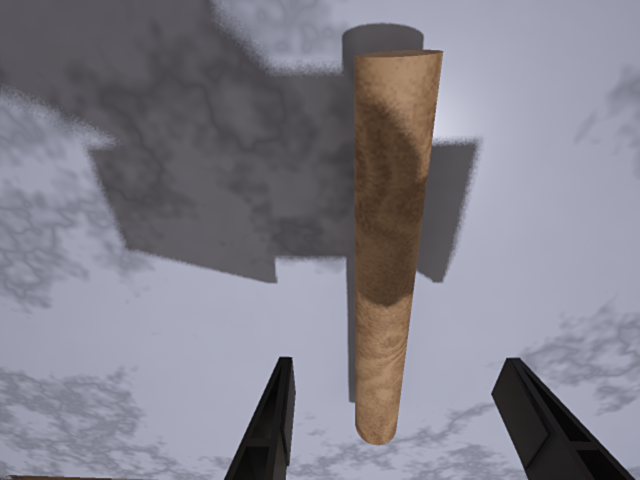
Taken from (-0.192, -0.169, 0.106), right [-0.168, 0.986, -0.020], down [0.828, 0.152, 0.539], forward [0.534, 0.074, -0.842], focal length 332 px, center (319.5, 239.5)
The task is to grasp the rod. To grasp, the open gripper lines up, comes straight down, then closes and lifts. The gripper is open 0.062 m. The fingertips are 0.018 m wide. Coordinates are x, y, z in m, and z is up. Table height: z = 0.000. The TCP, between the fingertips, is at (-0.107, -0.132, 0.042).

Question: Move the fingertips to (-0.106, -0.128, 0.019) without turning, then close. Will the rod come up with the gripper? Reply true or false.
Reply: false

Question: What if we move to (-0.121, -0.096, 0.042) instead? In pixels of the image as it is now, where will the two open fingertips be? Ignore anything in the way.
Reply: (419, 362) and (634, 363)
